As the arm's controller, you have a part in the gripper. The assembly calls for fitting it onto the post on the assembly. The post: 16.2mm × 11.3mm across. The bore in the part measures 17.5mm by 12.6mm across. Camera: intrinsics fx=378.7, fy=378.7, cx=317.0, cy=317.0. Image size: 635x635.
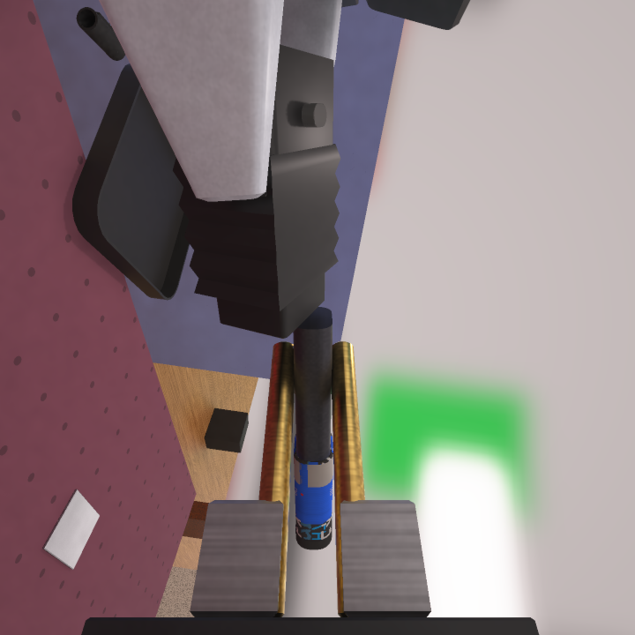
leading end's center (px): (275, 310)
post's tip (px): (312, 317)
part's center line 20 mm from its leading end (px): (270, 243)
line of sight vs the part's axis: 63°
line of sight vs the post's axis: 66°
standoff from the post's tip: 2.3 mm
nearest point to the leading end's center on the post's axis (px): (312, 310)
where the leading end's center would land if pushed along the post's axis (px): (275, 318)
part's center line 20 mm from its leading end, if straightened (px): (271, 241)
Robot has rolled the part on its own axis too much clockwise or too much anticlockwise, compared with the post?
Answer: clockwise
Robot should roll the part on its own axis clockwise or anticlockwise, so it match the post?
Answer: anticlockwise
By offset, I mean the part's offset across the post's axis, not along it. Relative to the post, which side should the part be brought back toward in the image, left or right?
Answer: Right
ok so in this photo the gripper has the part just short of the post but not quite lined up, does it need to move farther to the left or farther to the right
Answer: farther to the right
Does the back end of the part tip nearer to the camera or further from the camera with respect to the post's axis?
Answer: nearer
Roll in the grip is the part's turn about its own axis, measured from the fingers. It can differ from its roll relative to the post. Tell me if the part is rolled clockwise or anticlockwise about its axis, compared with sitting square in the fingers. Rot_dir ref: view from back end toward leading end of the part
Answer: clockwise
